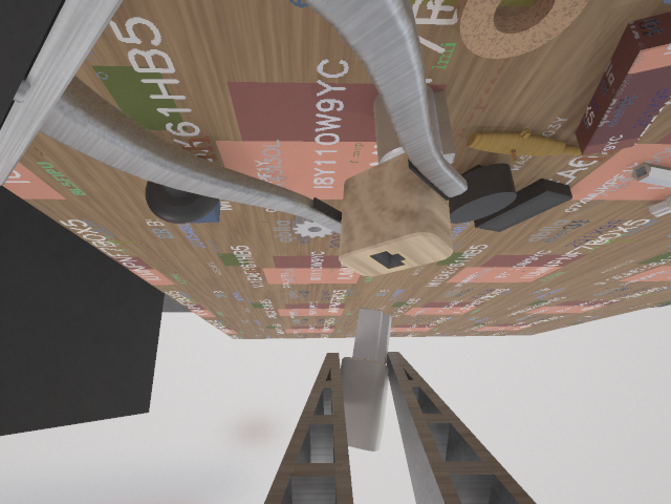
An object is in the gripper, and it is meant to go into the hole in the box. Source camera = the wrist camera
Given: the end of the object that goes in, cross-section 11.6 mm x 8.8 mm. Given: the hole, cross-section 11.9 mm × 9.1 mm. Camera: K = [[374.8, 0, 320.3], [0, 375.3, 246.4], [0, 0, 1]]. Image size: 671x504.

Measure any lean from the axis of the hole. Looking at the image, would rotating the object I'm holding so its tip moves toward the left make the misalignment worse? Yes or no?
No

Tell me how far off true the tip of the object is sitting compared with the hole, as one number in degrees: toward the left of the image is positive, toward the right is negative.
-6°

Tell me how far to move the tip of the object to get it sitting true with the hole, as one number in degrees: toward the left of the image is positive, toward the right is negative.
6°

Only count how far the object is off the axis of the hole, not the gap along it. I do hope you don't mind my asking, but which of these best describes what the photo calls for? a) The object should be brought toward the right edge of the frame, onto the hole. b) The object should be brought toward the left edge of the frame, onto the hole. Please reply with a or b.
a

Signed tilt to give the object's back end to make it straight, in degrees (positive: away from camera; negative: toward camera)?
-4°

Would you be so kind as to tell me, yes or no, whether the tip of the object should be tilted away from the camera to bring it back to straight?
Yes

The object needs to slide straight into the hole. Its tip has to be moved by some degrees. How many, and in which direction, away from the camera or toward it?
4 degrees, away from the camera.
